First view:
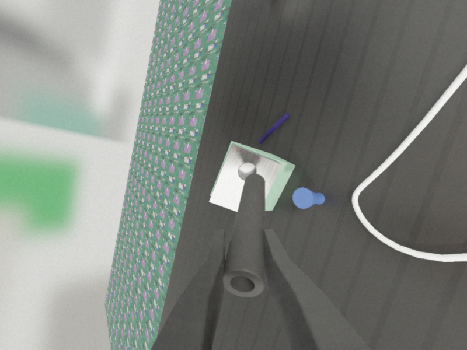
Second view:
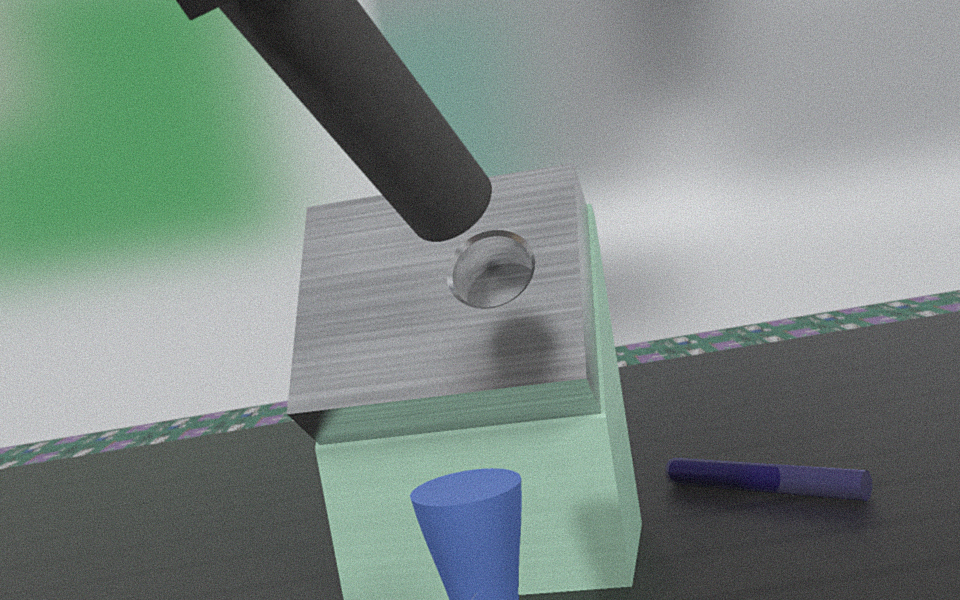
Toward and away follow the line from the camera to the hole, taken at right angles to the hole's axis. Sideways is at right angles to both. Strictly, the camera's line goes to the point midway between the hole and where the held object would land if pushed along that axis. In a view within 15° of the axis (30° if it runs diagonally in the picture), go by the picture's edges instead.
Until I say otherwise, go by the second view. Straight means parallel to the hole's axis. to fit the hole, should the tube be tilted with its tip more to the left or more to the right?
left
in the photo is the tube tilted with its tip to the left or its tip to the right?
right
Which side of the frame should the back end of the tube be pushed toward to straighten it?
Right
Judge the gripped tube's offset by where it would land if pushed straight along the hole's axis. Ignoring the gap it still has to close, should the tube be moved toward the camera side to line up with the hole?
No
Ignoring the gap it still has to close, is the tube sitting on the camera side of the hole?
Yes
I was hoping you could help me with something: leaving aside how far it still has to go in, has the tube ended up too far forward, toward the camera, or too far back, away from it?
forward
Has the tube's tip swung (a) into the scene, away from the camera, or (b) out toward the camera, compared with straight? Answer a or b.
b
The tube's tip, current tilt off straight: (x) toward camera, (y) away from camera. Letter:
x
